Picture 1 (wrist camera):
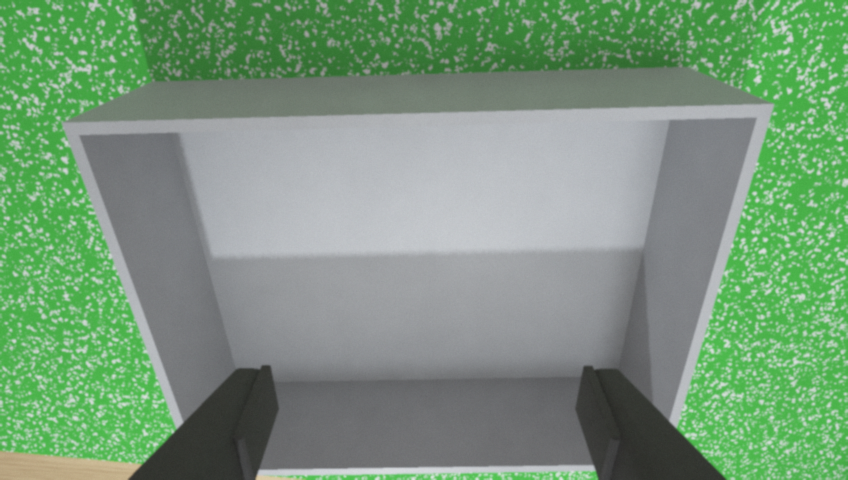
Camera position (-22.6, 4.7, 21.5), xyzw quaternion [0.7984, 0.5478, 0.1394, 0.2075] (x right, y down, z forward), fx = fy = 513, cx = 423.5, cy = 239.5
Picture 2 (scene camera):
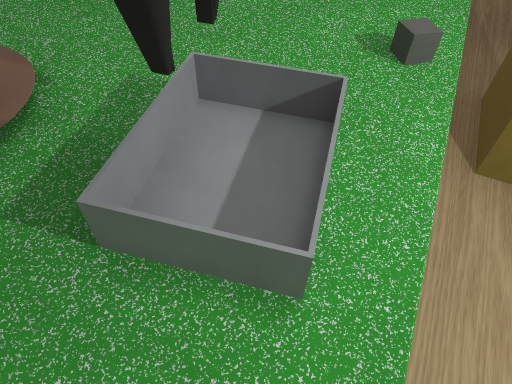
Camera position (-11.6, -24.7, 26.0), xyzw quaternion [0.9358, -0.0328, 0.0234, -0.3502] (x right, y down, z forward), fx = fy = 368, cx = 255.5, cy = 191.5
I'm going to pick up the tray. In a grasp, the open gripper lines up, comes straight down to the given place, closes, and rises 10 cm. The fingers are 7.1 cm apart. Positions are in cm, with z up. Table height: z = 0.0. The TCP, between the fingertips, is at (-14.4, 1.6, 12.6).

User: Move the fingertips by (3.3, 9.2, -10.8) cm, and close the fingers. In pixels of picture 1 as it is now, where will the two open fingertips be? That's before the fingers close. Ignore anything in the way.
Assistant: (576, 192) and (747, 192)

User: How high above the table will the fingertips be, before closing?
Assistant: 1.8 cm

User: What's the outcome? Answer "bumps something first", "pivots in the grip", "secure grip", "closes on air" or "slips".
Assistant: secure grip

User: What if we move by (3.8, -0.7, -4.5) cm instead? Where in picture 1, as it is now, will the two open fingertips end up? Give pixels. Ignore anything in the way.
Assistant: (344, 372) and (548, 373)

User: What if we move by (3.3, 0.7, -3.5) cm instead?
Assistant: (374, 370) and (596, 370)

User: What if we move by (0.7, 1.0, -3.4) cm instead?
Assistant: (344, 308) and (585, 308)
